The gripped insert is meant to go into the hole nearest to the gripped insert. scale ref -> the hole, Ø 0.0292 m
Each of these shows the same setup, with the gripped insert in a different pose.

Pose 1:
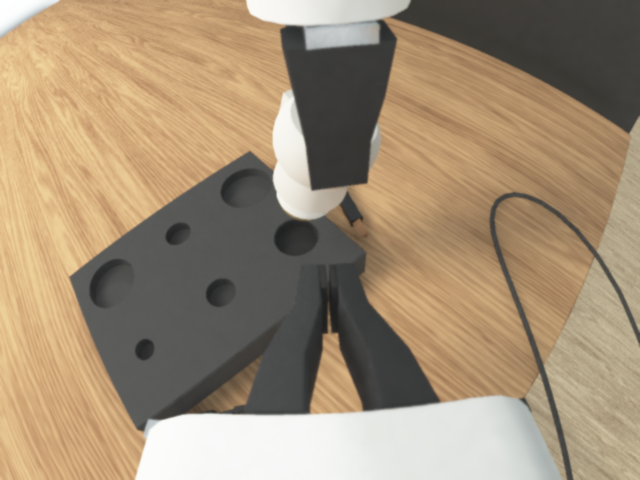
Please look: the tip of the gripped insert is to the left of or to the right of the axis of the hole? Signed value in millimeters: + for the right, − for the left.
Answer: 8.5
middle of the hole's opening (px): (296,236)
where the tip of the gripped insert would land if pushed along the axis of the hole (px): (308,234)

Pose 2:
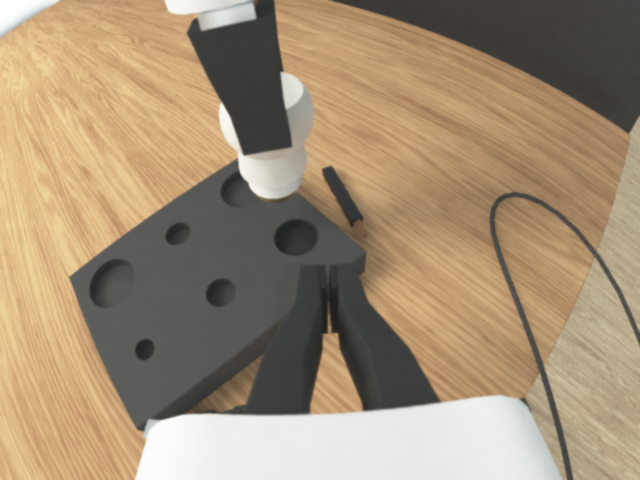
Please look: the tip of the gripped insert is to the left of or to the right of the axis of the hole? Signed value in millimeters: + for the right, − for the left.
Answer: -5.5
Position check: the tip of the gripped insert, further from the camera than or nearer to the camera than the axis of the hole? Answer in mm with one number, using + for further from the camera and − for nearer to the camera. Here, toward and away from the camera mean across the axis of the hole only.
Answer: 20.3
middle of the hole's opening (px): (296,236)
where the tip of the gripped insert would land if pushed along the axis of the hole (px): (283,215)

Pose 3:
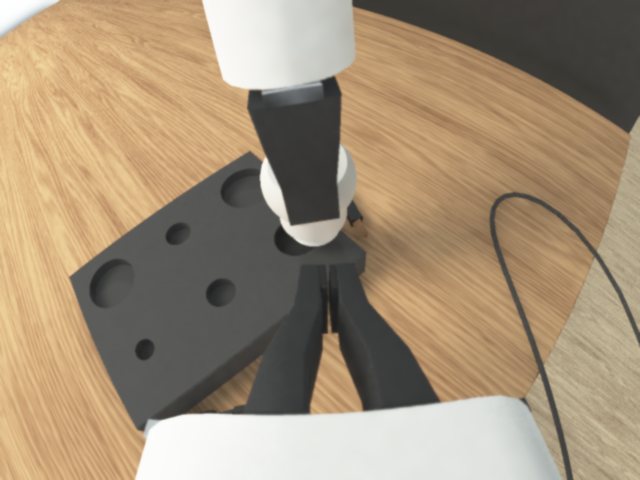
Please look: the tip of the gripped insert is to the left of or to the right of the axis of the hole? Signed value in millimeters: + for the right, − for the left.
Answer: 13.5
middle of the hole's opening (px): (296,236)
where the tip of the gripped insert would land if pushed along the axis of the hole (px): (316,233)

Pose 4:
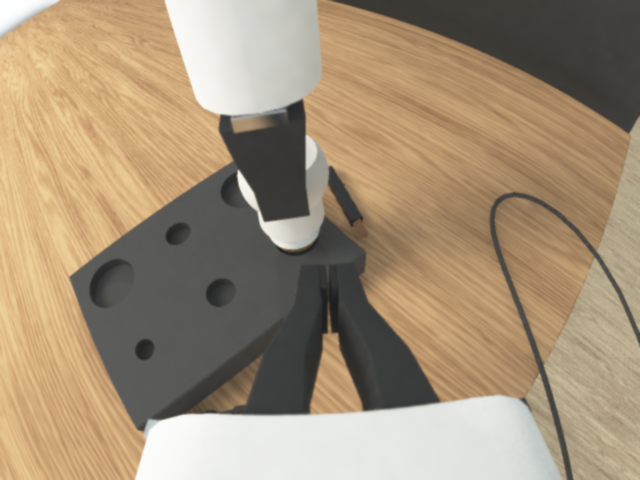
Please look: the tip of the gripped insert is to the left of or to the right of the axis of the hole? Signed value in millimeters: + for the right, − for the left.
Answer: 0.0
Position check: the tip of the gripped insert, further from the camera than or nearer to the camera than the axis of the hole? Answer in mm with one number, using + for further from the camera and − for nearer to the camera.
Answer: 0.0
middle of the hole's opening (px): (296,236)
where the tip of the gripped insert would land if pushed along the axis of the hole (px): (296,236)

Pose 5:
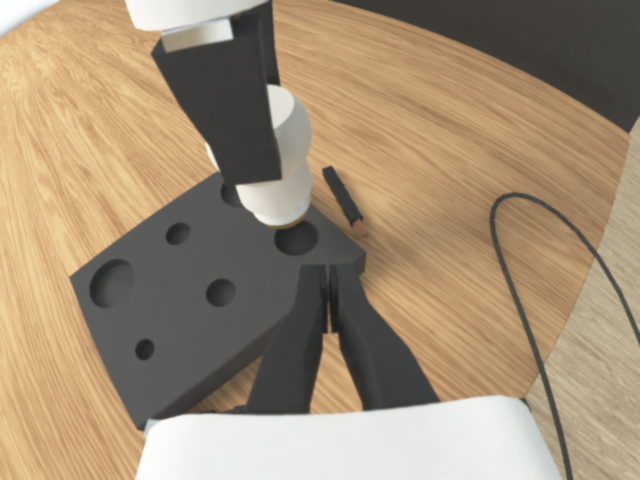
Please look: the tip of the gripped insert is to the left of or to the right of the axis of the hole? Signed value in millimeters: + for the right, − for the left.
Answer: -3.8
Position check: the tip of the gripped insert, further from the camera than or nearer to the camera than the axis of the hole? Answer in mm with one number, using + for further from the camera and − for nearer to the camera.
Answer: -5.2
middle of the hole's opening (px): (296,236)
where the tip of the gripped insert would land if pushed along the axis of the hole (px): (292,243)
